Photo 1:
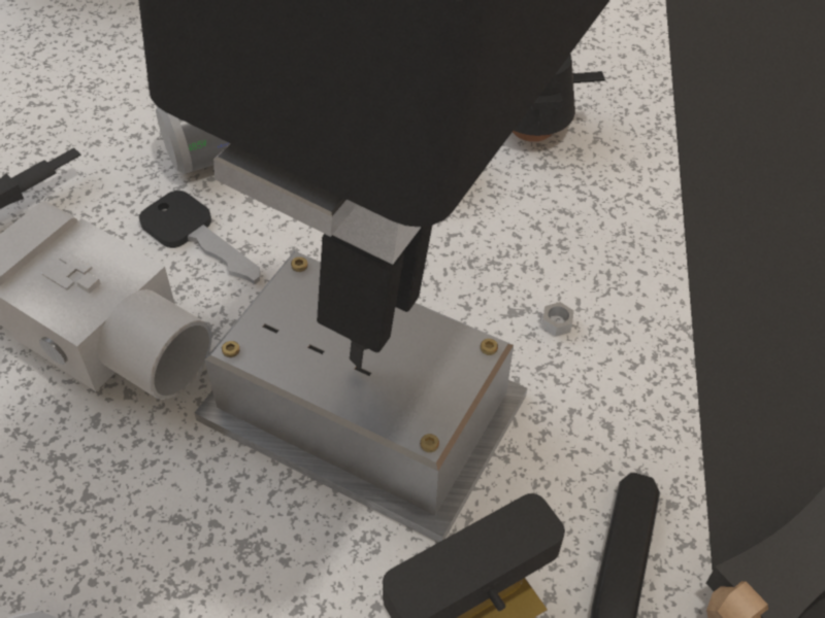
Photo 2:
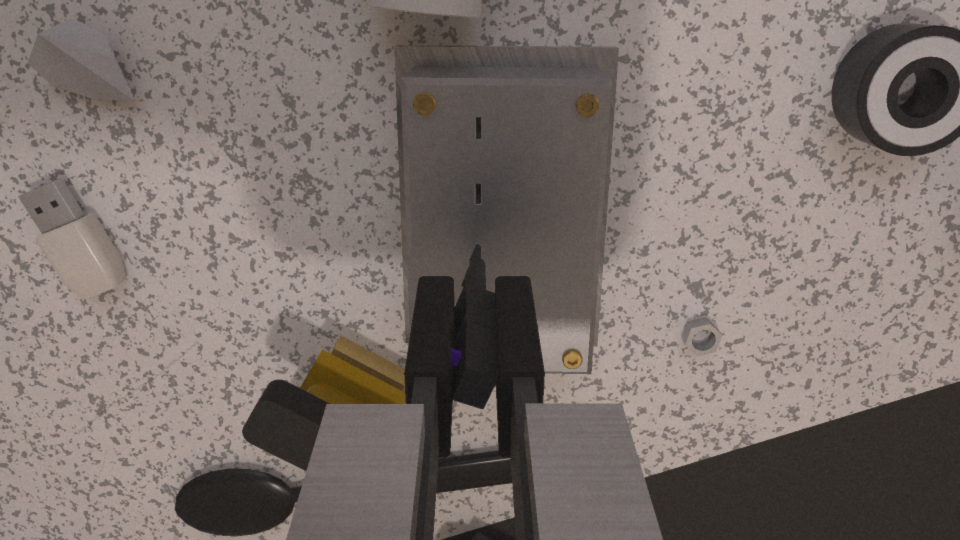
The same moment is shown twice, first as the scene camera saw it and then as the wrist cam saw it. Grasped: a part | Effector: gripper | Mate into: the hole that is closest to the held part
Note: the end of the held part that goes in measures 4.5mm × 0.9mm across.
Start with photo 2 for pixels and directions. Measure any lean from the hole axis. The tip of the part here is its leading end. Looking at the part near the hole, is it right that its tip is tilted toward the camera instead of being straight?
Yes
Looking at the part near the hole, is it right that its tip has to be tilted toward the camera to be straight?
No
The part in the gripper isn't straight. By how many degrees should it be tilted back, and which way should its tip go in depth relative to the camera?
5°, tip away from the camera
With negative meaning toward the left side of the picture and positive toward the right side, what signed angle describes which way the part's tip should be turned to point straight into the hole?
+3°
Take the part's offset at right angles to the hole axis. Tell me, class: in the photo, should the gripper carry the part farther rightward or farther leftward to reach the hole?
It should carry it farther rightward.
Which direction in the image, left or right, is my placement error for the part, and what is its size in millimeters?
Left, 0.8 mm
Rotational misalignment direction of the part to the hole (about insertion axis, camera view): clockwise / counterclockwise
clockwise
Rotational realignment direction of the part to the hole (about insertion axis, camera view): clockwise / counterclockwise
counterclockwise
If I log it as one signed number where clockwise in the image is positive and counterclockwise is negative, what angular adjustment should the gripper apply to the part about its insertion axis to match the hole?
-21°
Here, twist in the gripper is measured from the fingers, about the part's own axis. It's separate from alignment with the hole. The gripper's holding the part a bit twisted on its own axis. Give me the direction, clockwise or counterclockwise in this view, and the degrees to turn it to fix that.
Counterclockwise, 21°
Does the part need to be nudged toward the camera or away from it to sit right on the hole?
Away from it
